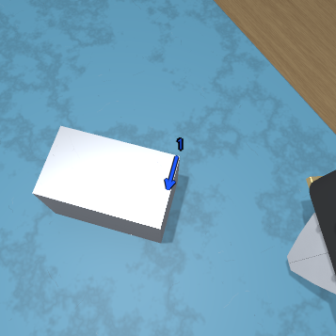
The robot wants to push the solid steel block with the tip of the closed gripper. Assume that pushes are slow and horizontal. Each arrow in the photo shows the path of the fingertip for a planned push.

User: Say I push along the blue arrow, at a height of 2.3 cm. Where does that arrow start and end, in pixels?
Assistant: From (176, 157) to (168, 188)

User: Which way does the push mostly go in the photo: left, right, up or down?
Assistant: down

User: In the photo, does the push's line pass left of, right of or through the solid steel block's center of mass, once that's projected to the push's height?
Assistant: Right of it

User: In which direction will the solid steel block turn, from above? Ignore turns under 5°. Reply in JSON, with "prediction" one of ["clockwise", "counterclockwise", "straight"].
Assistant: {"prediction": "clockwise"}
